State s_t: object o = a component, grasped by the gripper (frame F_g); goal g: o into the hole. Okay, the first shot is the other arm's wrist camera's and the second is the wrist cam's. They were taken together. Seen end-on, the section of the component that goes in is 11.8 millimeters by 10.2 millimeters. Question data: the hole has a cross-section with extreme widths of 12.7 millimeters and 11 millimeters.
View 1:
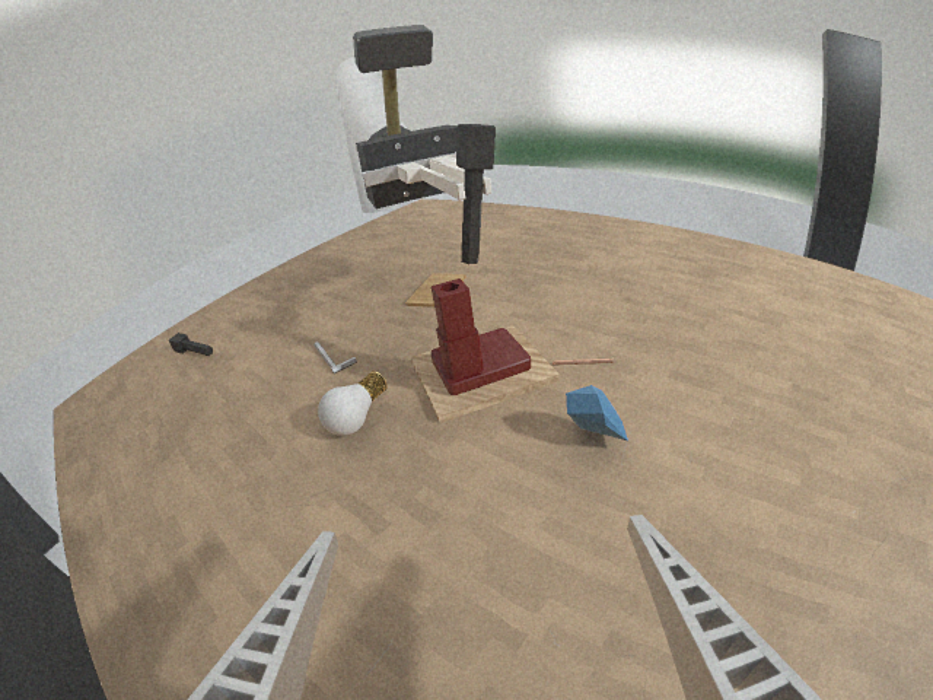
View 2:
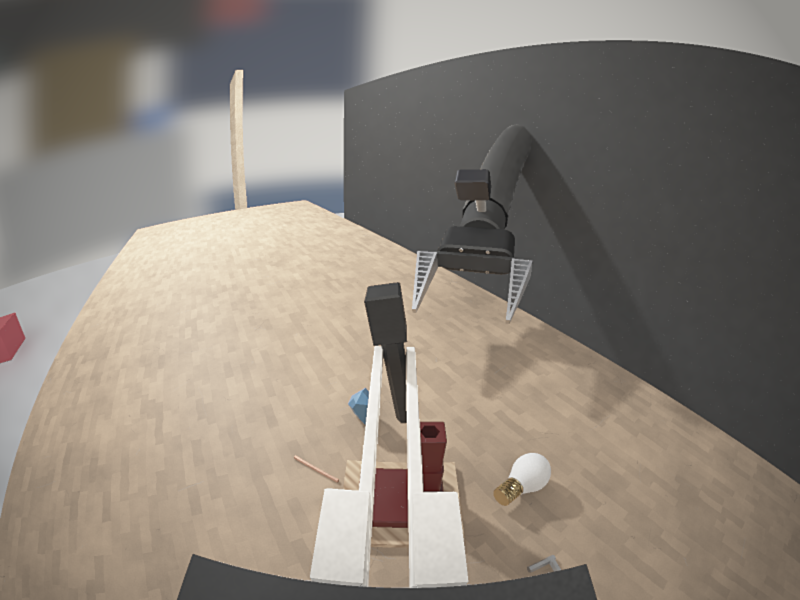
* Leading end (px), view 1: [470, 261]
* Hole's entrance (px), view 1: [449, 287]
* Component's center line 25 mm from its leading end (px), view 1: [471, 222]
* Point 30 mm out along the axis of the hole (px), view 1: [442, 242]
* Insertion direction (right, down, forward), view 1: [0.13, 0.82, 0.56]
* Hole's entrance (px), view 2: [430, 431]
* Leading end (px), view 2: [406, 417]
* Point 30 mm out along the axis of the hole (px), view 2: [434, 397]
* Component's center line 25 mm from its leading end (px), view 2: [400, 386]
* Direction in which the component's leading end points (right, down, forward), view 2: [0.14, 0.90, 0.42]
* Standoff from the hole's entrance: 13.3 mm
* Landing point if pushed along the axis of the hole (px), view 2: [405, 431]
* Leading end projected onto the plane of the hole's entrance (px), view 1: [472, 280]
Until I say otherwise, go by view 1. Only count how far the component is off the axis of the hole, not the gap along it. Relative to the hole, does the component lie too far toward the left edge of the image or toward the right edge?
It lies too far toward the right edge.
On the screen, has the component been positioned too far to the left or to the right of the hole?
It has been positioned too far to the right.
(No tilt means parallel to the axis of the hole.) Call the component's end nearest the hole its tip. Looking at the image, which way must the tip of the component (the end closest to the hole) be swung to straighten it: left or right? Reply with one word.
right
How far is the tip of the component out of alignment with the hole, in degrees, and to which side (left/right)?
9.8 degrees, left
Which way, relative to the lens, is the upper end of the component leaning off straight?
Away from the lens
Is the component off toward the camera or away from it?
away
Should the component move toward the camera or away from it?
toward
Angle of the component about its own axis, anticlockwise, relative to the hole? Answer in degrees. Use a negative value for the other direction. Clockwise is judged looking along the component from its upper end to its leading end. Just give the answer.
0.0
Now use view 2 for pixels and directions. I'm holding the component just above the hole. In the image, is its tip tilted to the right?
Yes
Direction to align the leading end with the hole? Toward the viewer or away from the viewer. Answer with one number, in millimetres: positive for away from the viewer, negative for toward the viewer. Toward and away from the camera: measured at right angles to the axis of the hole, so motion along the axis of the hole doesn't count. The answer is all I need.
2.1
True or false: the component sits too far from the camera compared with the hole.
False
